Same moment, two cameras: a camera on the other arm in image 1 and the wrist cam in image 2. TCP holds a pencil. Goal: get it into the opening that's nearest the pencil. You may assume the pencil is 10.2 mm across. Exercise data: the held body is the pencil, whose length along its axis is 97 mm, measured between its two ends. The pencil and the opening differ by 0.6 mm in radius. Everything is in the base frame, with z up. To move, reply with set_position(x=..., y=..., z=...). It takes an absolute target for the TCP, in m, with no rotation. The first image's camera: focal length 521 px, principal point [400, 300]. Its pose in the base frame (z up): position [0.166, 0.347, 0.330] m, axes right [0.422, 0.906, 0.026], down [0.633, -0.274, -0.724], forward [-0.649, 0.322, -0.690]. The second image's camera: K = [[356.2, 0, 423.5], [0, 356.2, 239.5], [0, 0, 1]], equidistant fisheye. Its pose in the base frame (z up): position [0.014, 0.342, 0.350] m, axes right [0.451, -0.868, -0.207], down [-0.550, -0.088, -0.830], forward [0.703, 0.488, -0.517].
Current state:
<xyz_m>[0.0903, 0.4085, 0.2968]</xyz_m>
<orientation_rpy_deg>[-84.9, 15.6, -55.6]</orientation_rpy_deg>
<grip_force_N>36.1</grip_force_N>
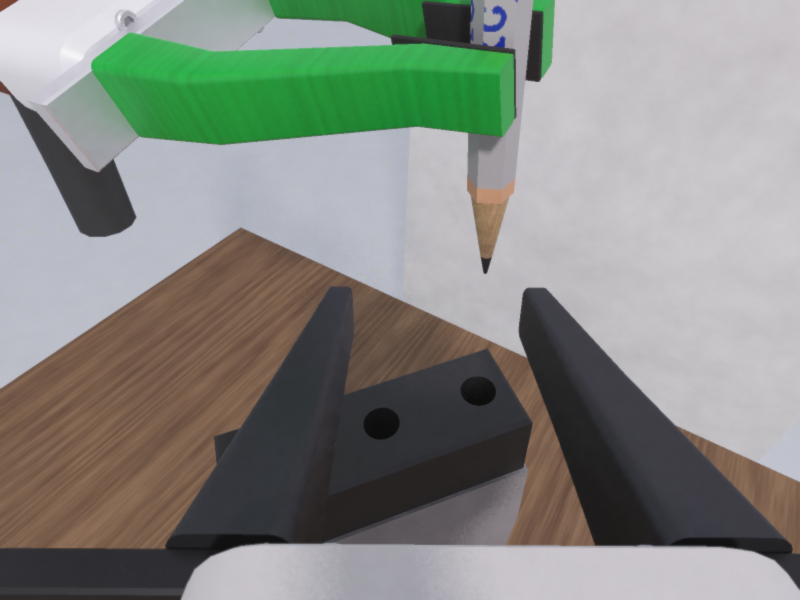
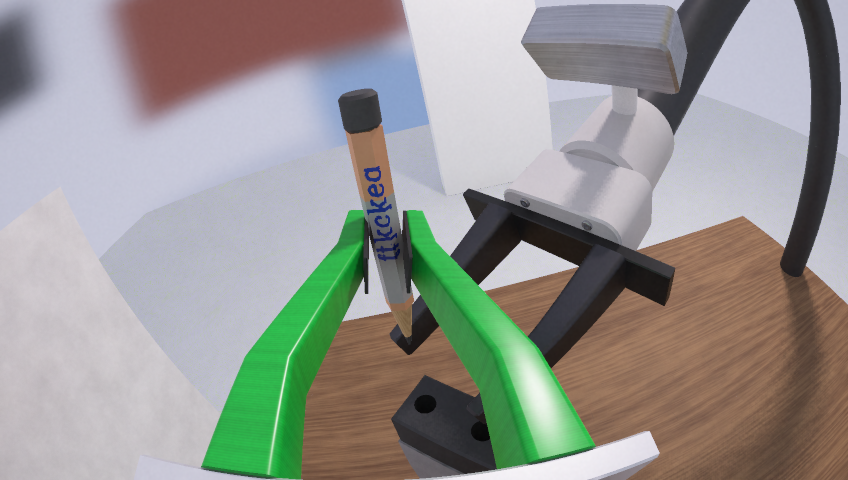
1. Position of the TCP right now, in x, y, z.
[0.0903, 0.4085, 0.2968]
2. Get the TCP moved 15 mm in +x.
set_position(x=0.1053, y=0.4085, z=0.2968)
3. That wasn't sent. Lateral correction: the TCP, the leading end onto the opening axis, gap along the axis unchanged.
set_position(x=0.0904, y=0.4087, z=0.2968)
